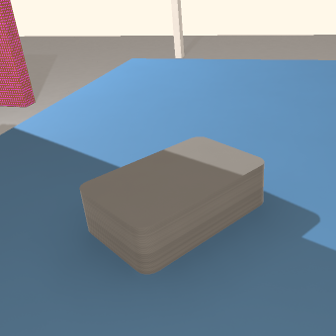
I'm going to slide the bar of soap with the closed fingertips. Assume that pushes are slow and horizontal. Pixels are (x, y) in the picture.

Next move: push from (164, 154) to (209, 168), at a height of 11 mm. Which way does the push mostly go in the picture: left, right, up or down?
right

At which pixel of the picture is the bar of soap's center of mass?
(177, 193)

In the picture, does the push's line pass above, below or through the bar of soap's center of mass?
Above it

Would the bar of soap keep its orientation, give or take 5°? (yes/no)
no
